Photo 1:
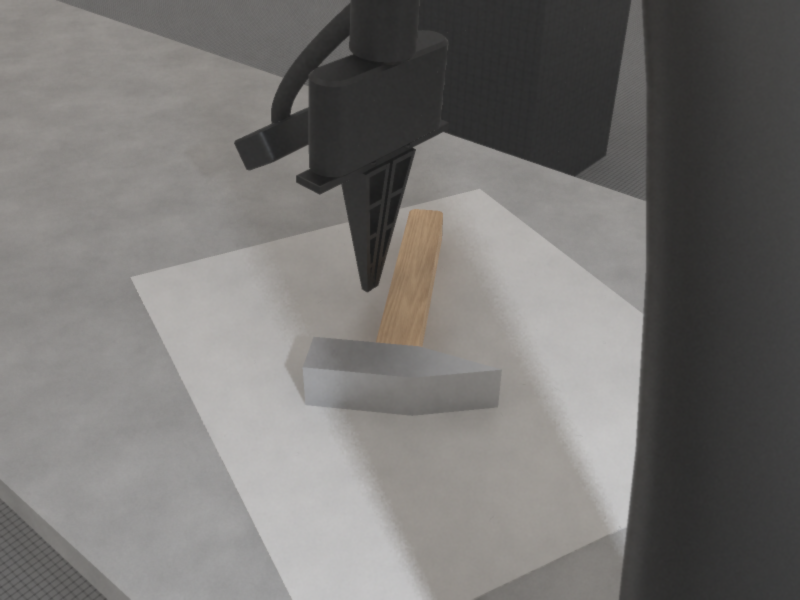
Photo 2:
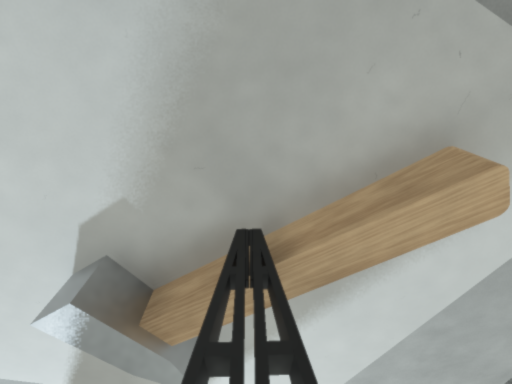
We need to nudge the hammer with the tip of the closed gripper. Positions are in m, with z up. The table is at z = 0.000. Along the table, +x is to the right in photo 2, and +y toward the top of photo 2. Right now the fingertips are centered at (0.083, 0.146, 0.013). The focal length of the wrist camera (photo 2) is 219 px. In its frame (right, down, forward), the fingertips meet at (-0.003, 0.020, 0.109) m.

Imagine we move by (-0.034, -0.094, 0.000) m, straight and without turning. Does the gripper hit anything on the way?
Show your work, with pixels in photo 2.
Path of the gripper's tip: (248, 233) to (202, 338)
Height above the table: 0.013 m to 0.013 m
After 0.015 m, a finger hits the hammer at (254, 274).
Answer: Yes.

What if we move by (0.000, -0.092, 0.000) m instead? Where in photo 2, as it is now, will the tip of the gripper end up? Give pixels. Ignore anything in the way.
(251, 334)

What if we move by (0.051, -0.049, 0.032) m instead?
(355, 353)

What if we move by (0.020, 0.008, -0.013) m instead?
(286, 204)

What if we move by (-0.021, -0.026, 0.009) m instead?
(208, 283)
